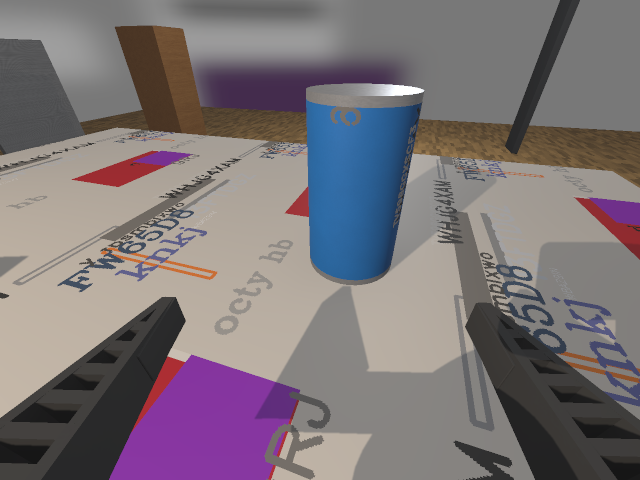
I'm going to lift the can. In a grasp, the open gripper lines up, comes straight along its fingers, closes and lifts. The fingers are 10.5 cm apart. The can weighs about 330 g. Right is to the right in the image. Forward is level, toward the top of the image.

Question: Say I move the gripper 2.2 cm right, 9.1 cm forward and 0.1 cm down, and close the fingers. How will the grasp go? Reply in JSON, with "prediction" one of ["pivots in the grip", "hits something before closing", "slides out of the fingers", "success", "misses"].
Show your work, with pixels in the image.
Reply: Open fingertips: (274, 201) and (438, 202)
Their height above the table: 6.0 cm
Way in: clear.
The fingers overlap it by 1.4 cm from their tips.
They meet a corner or a slope.
That's too steep for friction to hold.
Answer: {"prediction": "slides out of the fingers"}
